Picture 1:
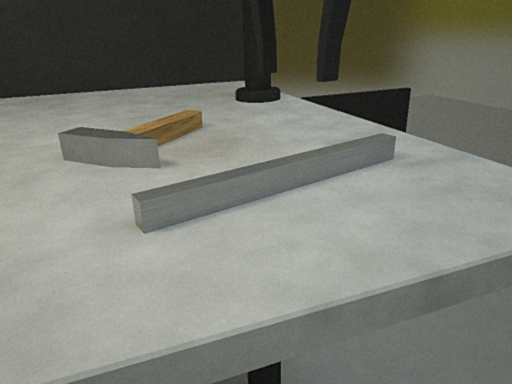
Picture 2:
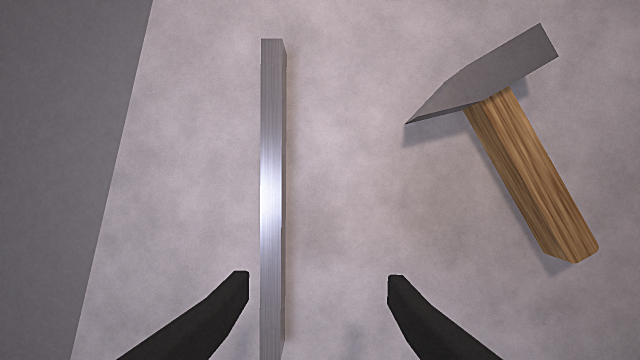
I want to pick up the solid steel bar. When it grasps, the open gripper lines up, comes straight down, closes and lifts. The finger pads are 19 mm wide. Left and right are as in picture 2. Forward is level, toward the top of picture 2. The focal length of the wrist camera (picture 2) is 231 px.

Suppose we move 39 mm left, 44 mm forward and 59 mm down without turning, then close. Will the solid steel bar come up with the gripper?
No.

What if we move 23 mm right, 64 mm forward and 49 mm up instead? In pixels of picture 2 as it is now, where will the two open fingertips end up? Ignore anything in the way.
(270, 176) and (492, 181)

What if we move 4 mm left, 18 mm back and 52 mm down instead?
(264, 277) and (364, 280)
